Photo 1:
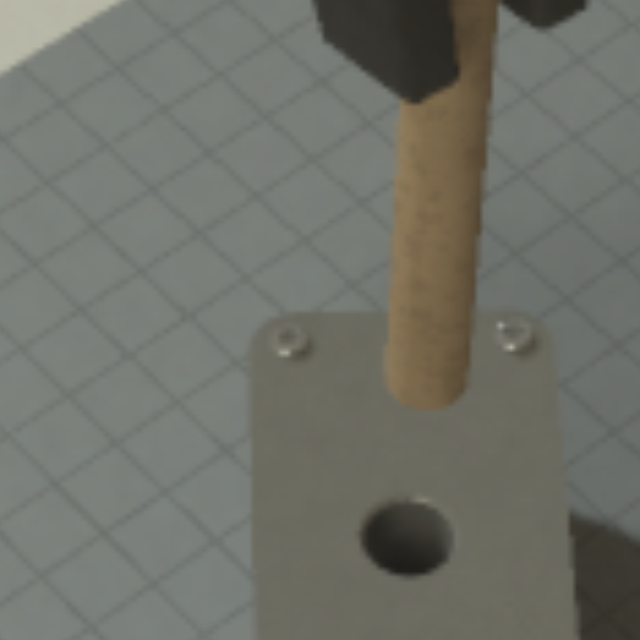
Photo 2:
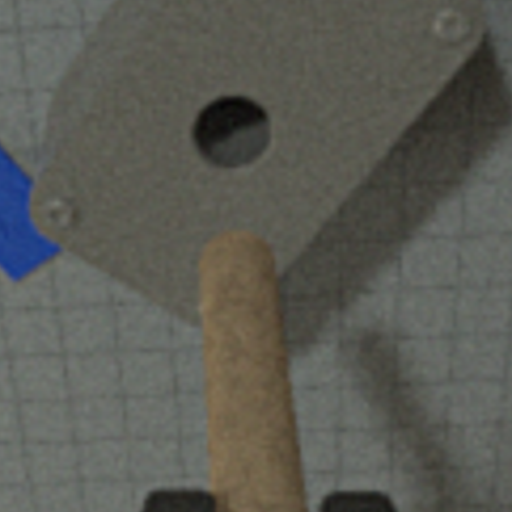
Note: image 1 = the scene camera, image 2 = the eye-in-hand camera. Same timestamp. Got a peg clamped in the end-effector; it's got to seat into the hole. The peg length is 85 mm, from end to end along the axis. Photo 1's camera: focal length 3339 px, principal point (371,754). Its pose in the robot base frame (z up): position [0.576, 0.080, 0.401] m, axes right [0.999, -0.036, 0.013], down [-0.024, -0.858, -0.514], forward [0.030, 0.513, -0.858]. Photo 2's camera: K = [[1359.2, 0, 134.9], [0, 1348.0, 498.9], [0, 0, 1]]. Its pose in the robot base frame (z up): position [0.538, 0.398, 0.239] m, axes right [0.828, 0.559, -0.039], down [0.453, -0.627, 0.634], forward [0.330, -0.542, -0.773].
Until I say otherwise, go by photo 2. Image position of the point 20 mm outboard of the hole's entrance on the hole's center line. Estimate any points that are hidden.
(235,193)
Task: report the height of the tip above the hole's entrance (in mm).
36
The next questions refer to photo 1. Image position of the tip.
(426,377)
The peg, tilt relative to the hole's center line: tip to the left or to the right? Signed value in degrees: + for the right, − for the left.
-1
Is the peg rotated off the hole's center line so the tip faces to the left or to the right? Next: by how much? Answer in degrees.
1° left
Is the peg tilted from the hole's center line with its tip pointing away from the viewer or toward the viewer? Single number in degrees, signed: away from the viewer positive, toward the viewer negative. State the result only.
-1
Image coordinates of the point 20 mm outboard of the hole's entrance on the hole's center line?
(413,445)
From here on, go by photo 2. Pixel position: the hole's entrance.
(233,134)
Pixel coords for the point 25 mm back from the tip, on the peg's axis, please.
(246,365)
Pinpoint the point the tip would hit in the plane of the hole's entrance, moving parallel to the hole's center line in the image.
(232,147)
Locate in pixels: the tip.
(237,263)
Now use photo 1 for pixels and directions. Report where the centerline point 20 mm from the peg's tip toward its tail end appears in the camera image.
(433,269)
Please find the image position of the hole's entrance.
(409,535)
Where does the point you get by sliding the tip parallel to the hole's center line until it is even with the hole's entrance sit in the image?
(419,547)
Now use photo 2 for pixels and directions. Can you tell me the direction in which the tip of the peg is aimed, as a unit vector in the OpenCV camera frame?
[0.01, -0.63, 0.78]
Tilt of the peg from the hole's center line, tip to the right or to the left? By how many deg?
1° left
